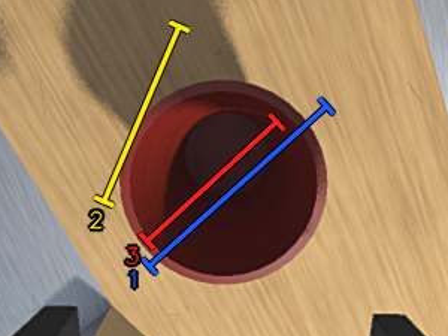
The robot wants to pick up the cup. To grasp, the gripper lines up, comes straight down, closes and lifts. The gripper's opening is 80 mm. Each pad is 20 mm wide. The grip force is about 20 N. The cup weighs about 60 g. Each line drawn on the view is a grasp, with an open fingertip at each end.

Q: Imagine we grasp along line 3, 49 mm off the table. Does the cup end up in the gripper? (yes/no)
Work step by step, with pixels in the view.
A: Open fingertips: (147, 241) and (276, 121)
Way in: a finger hits the cup at (304, 137).
Answer: no
